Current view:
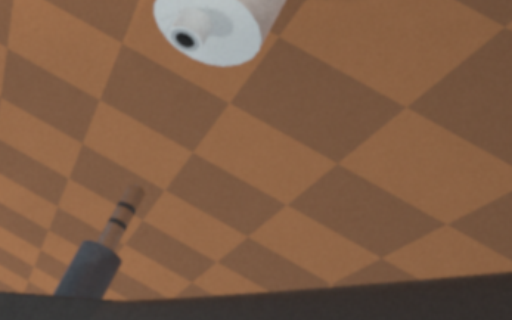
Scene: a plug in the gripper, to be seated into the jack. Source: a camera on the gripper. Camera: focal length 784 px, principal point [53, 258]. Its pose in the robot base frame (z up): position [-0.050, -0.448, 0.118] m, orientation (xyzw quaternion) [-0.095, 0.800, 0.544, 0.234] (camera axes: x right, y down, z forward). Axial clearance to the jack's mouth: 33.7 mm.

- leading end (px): [137, 188]
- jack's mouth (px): [184, 40]
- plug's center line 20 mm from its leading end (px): [85, 281]
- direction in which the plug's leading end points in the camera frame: [0.47, -0.83, 0.30]
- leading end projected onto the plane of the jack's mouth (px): [216, 47]
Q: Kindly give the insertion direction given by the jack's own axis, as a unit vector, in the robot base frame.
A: [0.00, 0.00, -1.00]
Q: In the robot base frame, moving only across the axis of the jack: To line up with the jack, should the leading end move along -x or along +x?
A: +x
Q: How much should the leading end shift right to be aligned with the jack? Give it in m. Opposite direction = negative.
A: -0.0059
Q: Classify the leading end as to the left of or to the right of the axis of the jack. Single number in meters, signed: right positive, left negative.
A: 0.0059
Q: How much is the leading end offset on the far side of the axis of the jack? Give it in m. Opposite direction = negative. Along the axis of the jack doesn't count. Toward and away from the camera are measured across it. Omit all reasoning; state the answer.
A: -0.0028
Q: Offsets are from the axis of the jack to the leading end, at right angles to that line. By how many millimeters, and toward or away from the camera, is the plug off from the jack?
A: 2.8 mm toward the camera.
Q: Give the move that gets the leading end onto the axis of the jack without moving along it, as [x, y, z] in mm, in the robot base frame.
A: [6.4, 1.2, 0.0]
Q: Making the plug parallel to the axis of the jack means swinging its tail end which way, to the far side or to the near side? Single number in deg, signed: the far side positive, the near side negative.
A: -0.1
